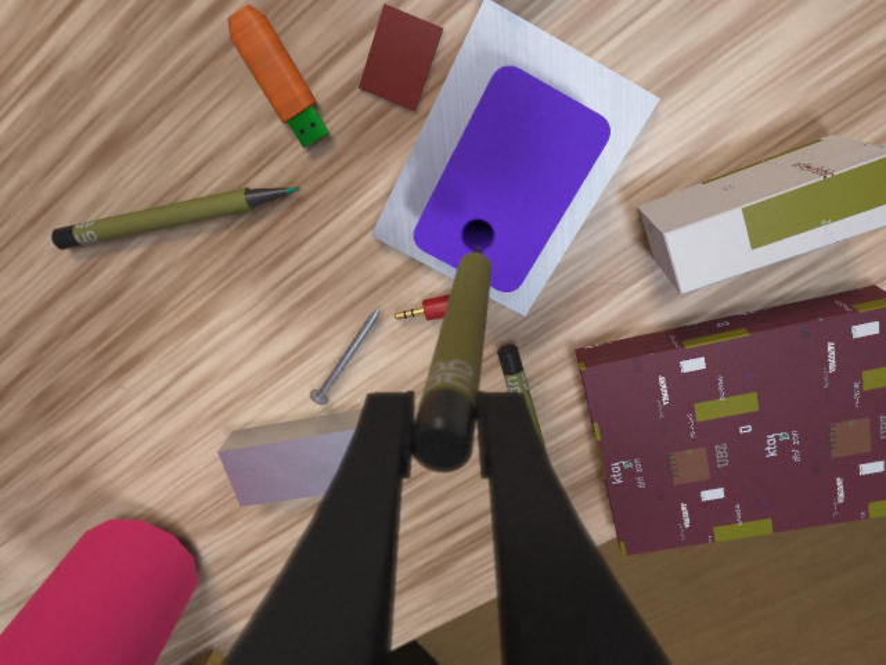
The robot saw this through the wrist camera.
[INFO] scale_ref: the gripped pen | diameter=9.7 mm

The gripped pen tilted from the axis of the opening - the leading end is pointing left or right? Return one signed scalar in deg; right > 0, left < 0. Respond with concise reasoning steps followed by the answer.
Leading end at [478, 248]
50 mm back along its center line: [468, 301]
If it were straight, that would be at [471, 301]
The difference has a component of 3.1 px left
At about 4.08 px/mm, that's 3.1 / 4.08 = 0.8 mm
Its tail end leans asin(0.8 / 50) = 1° that way, so its leading end points right
So: 1

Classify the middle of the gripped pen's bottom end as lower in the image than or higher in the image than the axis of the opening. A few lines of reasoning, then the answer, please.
Leading end at [478, 248], opening at [477, 235]
Gap along the axis ≈ 28.3 mm
Pushed straight in, it lands at [481, 227]
Its miss has a component of 8.8 px toward the top of the picture
Scale that way ≈ 2.74 px/mm
Offset = 8.8 / 2.74 = 3.2 mm
So: higher
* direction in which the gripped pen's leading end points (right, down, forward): [0.10, -0.39, 0.92]
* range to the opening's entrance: 23.3 cm
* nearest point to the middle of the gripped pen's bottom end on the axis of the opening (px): [474, 257]
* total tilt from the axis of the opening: 1 deg
